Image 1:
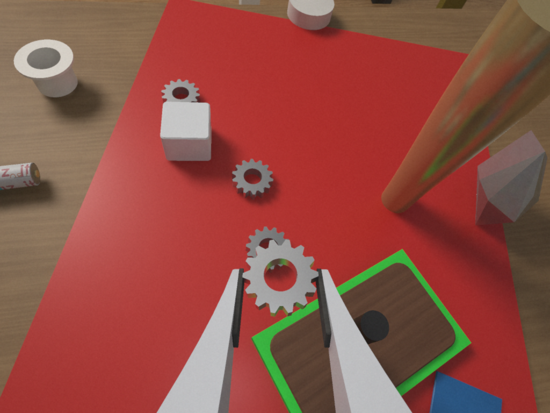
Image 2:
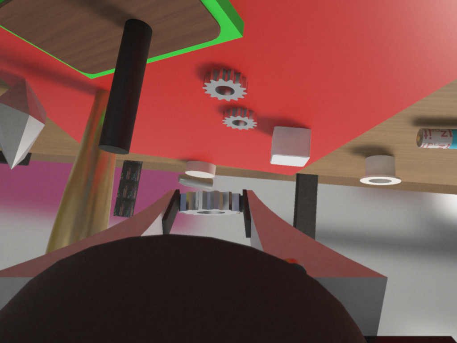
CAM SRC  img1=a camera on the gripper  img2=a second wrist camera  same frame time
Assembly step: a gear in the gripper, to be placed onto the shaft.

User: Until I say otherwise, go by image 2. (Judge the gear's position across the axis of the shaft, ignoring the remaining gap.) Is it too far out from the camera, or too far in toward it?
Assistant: Too far out from the camera, 4.3 mm.
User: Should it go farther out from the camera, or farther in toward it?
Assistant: Farther in toward the camera, 4.3 mm.
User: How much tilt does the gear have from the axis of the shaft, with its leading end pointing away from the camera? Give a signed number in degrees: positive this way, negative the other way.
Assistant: 2
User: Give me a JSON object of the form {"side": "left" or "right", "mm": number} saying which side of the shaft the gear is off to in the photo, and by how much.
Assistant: {"side": "right", "mm": 42.9}
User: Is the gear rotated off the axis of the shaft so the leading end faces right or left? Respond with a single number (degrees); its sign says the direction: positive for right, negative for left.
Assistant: -6
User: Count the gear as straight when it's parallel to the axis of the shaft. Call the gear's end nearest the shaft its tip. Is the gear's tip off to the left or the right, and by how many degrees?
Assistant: The left, 6°
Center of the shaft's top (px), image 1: (374, 325)
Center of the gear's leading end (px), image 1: (280, 279)
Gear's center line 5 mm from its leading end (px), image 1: (280, 276)
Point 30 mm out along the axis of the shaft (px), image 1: (407, 311)
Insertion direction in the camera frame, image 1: [-0.12, 0.45, 0.89]
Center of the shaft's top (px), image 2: (113, 150)
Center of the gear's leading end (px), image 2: (211, 195)
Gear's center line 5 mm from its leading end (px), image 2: (210, 207)
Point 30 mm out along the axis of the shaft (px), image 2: (98, 224)
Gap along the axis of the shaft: 12.2 mm
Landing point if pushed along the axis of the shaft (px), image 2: (214, 169)
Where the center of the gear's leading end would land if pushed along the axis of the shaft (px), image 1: (276, 287)
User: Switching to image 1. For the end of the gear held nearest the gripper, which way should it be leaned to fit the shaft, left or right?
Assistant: right
